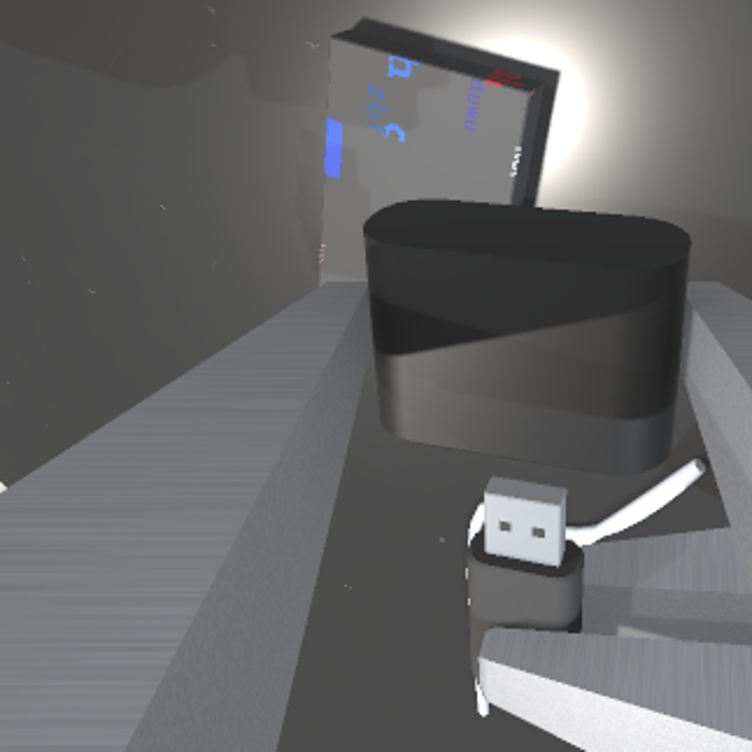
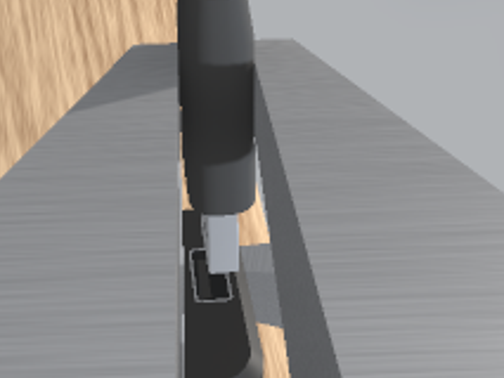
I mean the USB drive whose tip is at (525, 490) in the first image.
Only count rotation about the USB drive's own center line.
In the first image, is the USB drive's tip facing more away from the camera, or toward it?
toward
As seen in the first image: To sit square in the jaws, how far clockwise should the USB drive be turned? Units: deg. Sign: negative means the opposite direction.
-4
